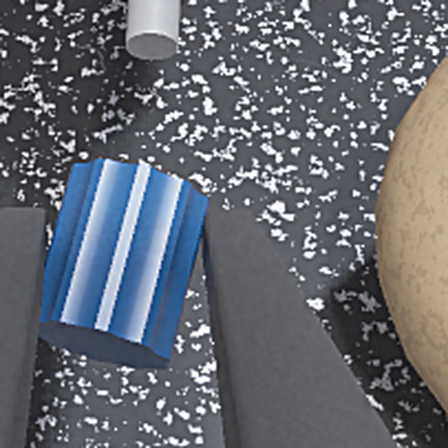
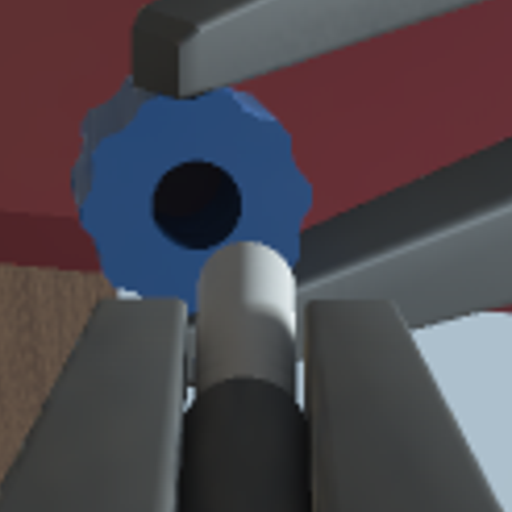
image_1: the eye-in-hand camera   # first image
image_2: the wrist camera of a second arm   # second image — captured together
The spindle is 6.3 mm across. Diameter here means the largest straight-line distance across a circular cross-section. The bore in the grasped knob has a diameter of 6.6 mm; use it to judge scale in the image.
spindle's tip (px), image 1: (151,46)
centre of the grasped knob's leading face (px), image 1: (139,189)
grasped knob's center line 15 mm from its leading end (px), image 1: (106,310)
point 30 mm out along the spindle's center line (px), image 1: (138,281)
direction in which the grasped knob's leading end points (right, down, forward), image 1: [0.27, -0.91, 0.31]
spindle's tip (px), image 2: (245,286)
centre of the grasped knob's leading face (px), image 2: (196,205)
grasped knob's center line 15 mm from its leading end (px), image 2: (180,176)
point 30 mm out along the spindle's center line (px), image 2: (246,142)
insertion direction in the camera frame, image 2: [-0.08, 0.35, -0.93]
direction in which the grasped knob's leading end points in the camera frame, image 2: [0.02, 0.16, -0.99]
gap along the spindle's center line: 17.1 mm
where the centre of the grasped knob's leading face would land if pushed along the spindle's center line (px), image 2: (191,293)
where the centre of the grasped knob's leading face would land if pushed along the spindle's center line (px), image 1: (146,61)
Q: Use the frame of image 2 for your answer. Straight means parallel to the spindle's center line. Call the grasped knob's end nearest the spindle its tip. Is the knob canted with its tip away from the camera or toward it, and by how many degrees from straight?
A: Tip toward the camera, 11°
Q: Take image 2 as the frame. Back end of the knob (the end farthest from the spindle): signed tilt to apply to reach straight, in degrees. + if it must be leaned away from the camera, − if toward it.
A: -11°
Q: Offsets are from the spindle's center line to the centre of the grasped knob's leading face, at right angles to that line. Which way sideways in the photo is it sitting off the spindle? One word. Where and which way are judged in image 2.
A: left
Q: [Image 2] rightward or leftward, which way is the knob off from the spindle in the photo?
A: leftward
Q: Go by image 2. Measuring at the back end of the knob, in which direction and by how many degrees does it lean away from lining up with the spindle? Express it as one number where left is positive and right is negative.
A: +6°
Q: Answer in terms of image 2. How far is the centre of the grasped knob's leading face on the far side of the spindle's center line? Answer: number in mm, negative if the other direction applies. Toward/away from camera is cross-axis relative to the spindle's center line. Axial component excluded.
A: 0.6
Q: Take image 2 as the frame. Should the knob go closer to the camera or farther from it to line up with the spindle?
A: Closer
